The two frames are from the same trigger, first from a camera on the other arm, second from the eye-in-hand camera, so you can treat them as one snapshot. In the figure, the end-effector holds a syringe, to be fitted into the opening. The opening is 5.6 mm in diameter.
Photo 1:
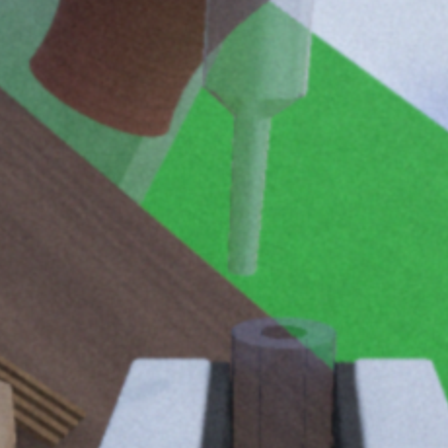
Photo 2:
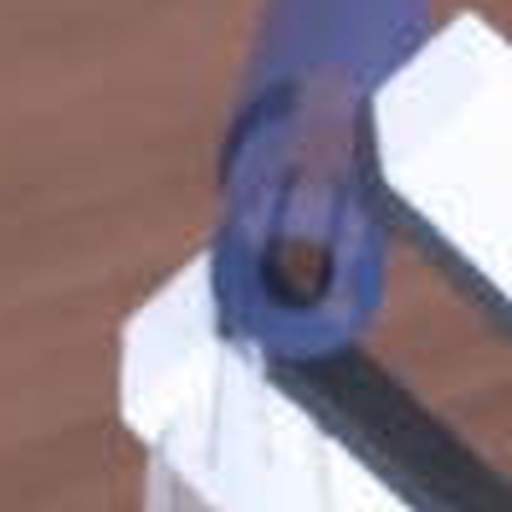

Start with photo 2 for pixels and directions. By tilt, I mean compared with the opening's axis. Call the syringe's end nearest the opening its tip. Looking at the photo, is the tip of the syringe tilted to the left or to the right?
To the left.
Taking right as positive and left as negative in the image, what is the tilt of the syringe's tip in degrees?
-5°
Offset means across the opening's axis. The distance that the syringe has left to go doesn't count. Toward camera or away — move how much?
4 mm toward the camera.
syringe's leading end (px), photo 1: (241, 271)
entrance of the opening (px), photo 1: (283, 332)
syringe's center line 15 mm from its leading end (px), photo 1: (250, 144)
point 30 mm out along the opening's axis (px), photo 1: (289, 76)
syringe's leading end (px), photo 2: (238, 359)
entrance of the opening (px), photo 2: (295, 273)
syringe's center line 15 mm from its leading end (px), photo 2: (239, 439)
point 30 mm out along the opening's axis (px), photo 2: (264, 426)
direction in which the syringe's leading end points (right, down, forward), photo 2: [0.00, -0.44, 0.90]
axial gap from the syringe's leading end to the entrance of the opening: 8 mm
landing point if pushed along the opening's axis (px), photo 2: (247, 323)
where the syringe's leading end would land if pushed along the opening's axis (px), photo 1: (241, 332)
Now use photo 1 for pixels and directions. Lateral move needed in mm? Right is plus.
5 mm
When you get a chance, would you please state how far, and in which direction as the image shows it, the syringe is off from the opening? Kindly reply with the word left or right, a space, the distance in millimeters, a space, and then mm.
left 5 mm
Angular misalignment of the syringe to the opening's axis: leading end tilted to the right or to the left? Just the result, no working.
left
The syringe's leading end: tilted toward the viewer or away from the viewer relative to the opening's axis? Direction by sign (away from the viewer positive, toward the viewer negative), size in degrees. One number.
+3
